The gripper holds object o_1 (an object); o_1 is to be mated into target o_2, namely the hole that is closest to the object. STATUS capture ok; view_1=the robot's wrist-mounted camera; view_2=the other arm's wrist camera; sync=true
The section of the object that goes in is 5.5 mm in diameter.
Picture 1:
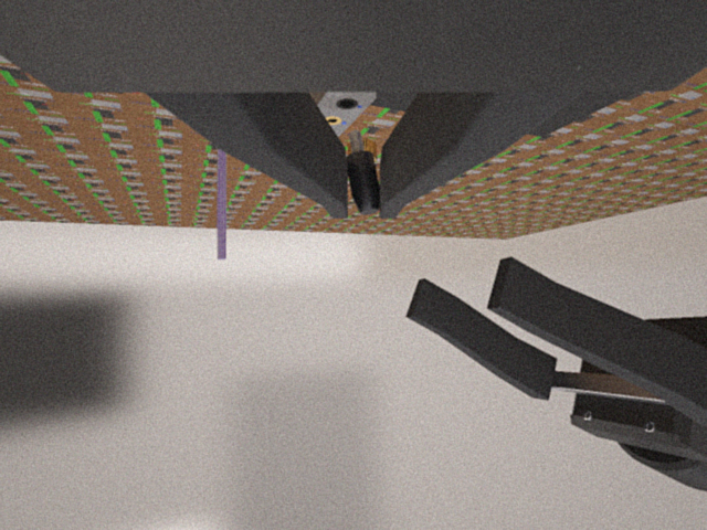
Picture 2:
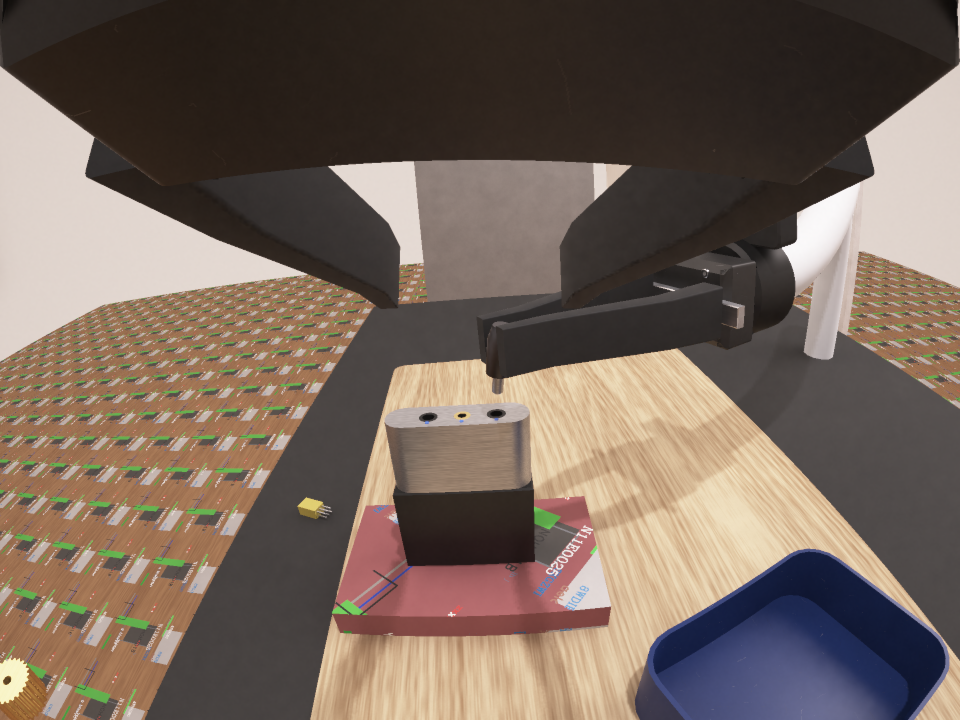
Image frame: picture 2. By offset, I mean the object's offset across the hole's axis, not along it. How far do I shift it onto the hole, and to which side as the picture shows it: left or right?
1.2 mm to the left
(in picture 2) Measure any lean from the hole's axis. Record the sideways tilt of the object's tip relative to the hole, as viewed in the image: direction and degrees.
Left, 6°
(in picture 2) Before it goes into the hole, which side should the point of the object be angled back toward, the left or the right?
It should be angled back toward the right.
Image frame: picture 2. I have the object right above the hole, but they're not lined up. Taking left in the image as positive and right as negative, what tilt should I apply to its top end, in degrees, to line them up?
6°
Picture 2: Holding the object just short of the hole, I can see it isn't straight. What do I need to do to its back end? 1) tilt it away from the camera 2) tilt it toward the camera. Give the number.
1
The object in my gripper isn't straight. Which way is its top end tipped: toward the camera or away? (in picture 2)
Toward the camera.
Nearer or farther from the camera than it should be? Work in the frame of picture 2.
nearer
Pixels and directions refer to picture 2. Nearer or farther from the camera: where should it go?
farther
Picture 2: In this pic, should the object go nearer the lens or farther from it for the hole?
Farther
